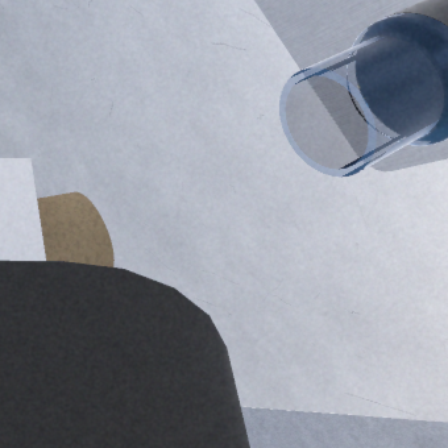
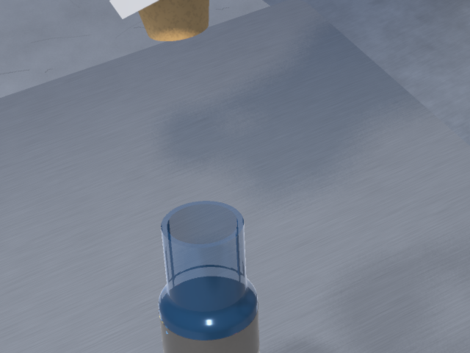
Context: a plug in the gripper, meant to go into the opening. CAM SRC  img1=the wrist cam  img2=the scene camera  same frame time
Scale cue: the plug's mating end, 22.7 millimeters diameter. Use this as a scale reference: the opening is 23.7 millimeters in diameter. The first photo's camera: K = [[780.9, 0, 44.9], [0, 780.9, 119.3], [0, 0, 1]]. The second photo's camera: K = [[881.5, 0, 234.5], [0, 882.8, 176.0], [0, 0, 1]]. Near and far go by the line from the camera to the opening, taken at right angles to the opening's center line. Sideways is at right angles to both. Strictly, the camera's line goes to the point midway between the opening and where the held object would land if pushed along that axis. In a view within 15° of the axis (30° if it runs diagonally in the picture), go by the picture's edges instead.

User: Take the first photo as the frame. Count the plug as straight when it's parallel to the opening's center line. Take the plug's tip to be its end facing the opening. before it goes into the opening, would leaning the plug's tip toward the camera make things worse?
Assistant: yes

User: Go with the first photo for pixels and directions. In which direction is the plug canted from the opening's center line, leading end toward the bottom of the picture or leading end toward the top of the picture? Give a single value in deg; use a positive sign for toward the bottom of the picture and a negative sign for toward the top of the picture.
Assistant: 3

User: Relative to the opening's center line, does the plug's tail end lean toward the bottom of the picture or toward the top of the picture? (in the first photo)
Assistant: Up

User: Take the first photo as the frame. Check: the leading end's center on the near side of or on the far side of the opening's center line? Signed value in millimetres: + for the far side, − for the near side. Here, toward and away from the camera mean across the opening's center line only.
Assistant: 2.7

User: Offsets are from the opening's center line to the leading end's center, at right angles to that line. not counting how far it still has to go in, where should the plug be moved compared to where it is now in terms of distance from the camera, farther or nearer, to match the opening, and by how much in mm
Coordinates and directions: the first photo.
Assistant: nearer, 2.7 mm
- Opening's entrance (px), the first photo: (324, 122)
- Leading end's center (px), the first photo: (89, 234)
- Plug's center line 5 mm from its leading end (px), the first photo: (68, 243)
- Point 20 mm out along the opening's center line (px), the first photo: (267, 151)
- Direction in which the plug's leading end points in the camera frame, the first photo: [0.87, -0.30, 0.39]
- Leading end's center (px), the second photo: (178, 28)
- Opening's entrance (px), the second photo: (202, 223)
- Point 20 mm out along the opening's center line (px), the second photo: (198, 172)
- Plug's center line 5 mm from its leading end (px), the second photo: (175, 12)
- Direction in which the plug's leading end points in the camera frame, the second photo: [0.14, 0.85, 0.51]
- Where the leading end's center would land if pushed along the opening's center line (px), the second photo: (193, 224)
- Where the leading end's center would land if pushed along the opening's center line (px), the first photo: (314, 122)

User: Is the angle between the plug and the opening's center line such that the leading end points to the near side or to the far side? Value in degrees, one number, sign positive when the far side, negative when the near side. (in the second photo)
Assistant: -1
